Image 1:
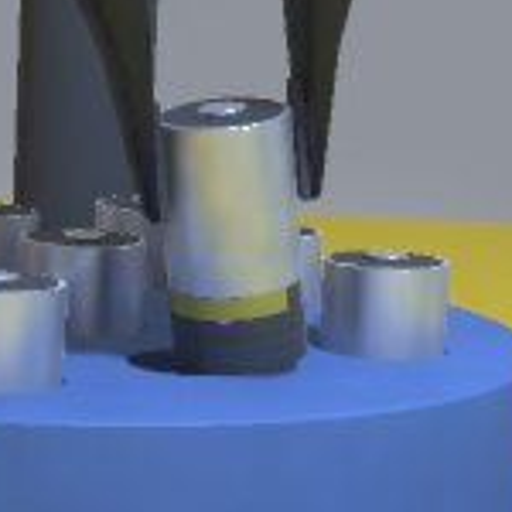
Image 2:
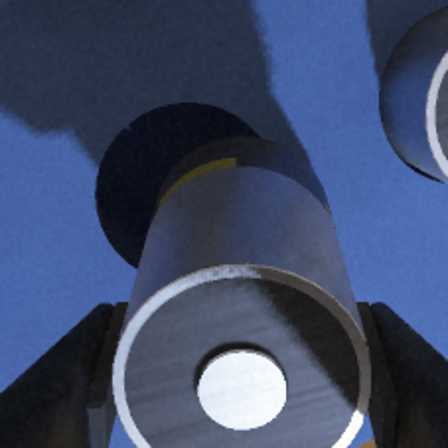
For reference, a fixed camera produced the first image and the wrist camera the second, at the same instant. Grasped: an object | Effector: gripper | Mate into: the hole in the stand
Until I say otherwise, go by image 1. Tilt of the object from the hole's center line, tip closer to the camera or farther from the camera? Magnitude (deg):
8° farther
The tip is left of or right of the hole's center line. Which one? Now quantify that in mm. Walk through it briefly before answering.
Tip at (241, 353), hole at (197, 362)
Gap along the axis ≈ 3.0 mm
Pushed straight in, it lands at (240, 365)
Its miss has a component of 43.5 px right
Scale that way ≈ 4.09 px/mm
Offset = 43.5 / 4.09 = 10.6 mm
Answer: 10.6 mm right
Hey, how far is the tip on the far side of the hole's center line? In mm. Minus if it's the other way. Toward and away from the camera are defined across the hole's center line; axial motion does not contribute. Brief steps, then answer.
Image 1: tip at (241, 353), hole at (197, 362)
Image 2: tip at (242, 221), hole at (188, 195)
Let g be the gap along the axis, d the offset away from image 1's camera, and s the offset to the right in image 1
s ≈ 10.6 mm
In image 1 it looks 2.6 mm out along the axis: 0.98 g + 0.18 d = 2.6
In image 2 it looks 8.7 mm out along the axis: 0.23 g - 0.75 d + 0.62 s = 8.7
Solving: g = 3.0 mm, d = -1.9 mm
Answer: -1.9
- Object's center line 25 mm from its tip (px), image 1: (233, 256)
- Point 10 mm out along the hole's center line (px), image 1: (199, 322)
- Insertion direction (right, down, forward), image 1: [-0.06, 0.99, 0.09]
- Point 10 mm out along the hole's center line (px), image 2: (194, 206)
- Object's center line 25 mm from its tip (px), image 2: (242, 273)
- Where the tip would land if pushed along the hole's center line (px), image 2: (239, 217)
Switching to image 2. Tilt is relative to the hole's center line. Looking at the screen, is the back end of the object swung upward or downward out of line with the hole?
downward
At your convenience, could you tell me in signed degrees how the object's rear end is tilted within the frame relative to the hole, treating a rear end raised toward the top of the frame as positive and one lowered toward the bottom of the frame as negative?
-6°
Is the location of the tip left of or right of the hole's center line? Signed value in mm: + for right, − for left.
9.7
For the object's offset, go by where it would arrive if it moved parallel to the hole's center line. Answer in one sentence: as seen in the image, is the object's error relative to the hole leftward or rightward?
Its error is rightward.
